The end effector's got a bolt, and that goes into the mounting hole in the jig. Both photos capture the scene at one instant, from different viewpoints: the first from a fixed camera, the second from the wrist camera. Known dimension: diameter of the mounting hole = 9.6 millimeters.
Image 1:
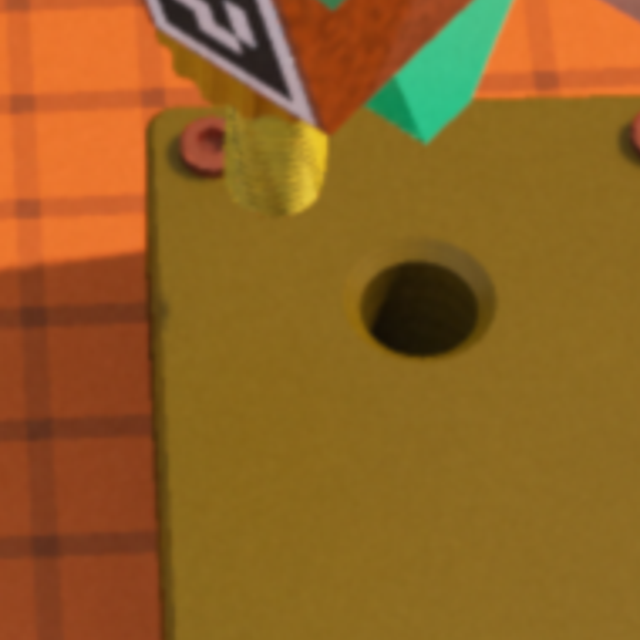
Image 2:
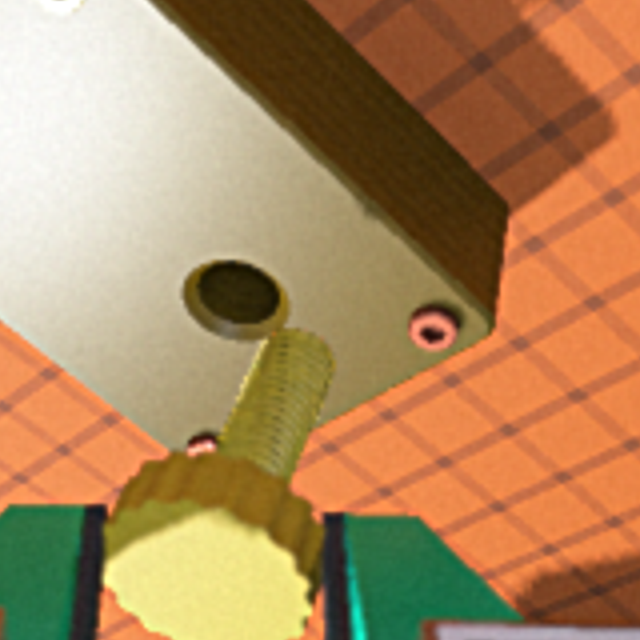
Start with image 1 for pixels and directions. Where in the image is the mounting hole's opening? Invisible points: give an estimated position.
(419, 299)

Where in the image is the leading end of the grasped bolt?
(274, 176)

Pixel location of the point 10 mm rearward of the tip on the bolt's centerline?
(277, 112)

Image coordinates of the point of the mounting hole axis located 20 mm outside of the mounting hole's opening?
(430, 148)

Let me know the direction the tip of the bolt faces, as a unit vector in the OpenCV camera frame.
[0.06, 0.53, 0.85]

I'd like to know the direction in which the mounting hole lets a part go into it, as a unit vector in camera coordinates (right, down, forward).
[0.06, 0.63, 0.77]

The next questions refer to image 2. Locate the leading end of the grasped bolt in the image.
(298, 357)

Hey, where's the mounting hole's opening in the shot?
(235, 301)

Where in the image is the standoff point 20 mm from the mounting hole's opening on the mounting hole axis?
(195, 432)

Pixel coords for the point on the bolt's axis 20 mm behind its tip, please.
(240, 493)

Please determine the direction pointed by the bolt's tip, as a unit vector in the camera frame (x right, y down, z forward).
[0.29, -0.63, 0.72]

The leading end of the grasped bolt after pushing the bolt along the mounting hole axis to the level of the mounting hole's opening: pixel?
(322, 263)

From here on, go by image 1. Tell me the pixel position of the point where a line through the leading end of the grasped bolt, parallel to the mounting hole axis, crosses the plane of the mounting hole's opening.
(270, 284)

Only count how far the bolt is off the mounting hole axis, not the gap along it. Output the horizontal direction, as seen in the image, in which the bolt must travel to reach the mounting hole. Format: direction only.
right

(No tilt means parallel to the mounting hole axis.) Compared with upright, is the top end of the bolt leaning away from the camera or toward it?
toward

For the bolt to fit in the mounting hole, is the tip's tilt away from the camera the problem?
Yes

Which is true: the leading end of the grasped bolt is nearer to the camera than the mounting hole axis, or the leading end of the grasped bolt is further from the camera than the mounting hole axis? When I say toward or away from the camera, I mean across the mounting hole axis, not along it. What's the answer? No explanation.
further
